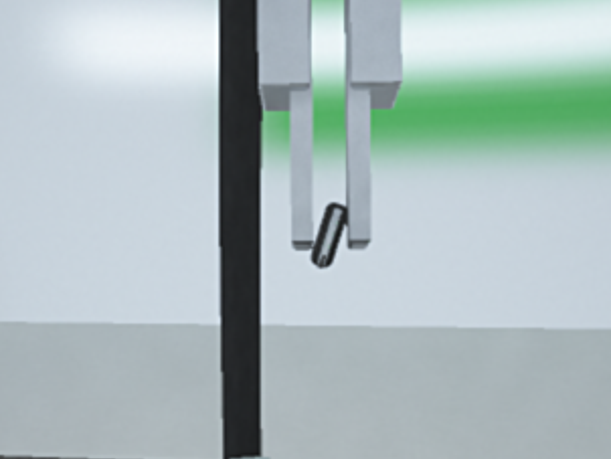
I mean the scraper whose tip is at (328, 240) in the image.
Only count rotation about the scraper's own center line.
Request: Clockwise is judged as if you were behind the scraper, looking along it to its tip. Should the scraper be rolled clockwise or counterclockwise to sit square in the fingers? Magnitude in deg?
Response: clockwise, 18°
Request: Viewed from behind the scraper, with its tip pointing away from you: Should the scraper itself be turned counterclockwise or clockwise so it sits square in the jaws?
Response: clockwise
